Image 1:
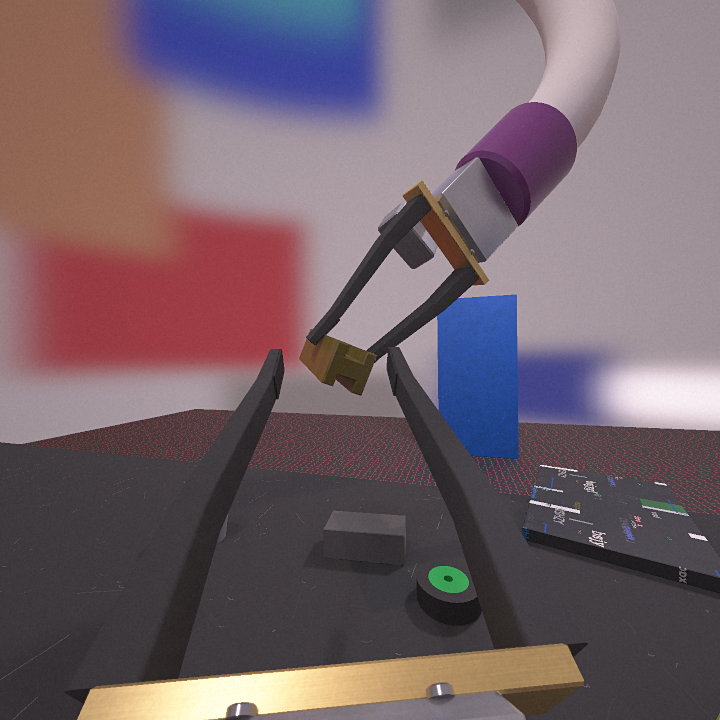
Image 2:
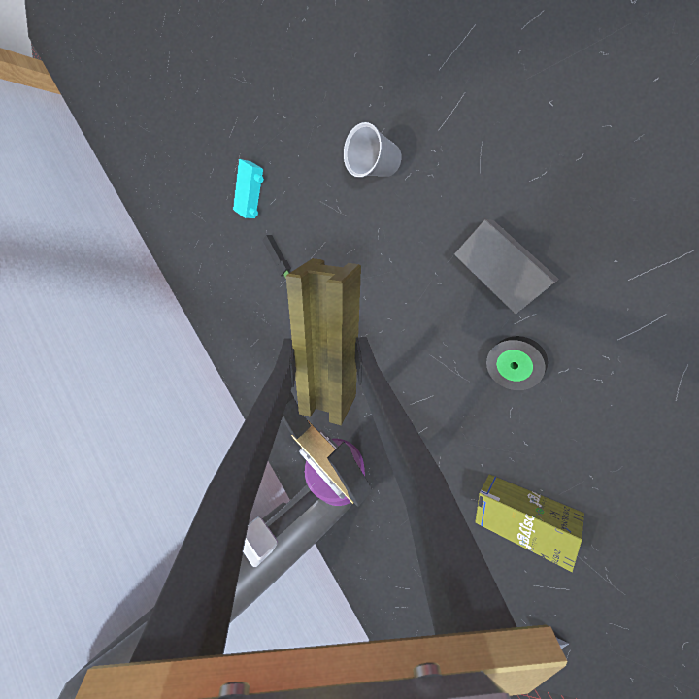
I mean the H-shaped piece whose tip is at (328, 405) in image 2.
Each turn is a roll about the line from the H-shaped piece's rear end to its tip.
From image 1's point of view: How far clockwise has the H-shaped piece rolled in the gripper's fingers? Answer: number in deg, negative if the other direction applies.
-23.5

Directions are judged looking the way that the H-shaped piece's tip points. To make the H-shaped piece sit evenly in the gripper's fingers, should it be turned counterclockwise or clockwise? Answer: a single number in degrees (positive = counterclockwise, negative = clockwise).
23.5
